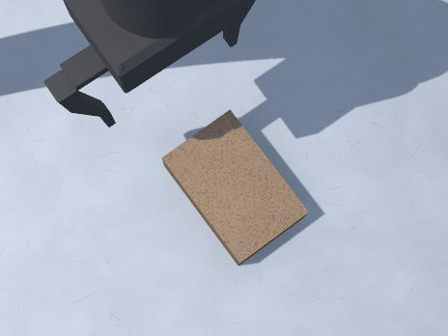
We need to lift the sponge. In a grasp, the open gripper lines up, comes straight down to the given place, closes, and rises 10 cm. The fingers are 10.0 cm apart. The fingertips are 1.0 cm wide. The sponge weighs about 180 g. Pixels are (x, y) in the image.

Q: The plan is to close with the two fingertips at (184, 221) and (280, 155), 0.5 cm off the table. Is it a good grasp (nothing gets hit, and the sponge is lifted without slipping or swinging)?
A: Yes.
